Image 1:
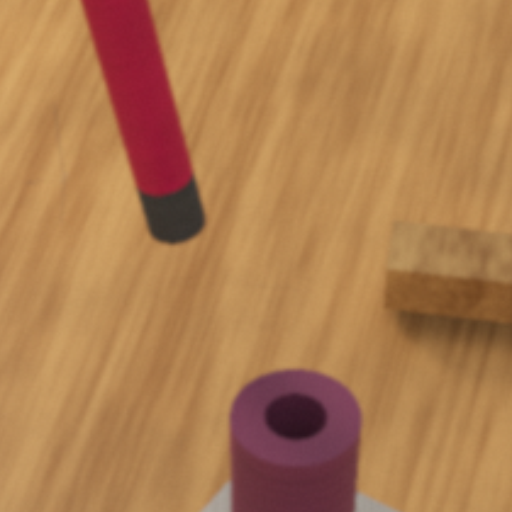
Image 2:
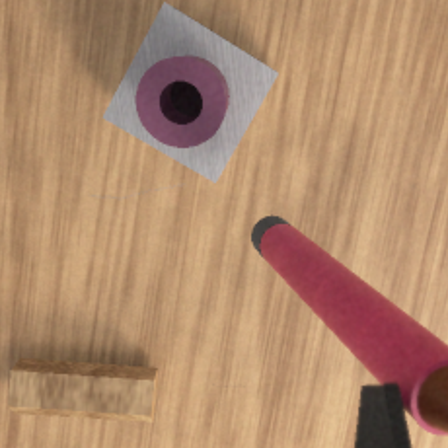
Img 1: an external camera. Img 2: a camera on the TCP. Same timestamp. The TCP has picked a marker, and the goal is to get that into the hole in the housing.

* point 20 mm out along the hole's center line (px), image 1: (298, 343)
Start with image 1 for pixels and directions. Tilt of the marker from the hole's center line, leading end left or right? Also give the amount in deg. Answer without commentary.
right, 10.5 deg
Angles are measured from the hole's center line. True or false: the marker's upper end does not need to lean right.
false
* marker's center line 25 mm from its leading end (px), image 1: (151, 130)
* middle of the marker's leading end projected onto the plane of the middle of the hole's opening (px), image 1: (179, 282)
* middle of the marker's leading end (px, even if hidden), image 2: (271, 235)
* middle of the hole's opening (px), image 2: (181, 102)
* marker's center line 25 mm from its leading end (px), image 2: (291, 254)
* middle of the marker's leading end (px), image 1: (178, 227)
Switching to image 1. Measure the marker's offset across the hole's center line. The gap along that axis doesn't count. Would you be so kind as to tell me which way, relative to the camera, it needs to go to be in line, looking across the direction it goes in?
Toward the camera
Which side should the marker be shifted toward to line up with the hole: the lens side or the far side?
the lens side
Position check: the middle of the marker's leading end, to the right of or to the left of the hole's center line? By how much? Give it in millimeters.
left, 22.9 mm
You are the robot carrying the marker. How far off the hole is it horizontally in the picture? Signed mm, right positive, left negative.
-22.9 mm
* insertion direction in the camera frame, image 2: [-0.09, -0.28, 0.96]
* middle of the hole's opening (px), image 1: (295, 416)
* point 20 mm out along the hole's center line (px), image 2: (175, 107)
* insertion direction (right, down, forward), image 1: [-0.01, 0.60, 0.80]
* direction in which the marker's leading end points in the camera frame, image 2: [-0.27, -0.25, 0.93]
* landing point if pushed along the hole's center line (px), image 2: (269, 225)
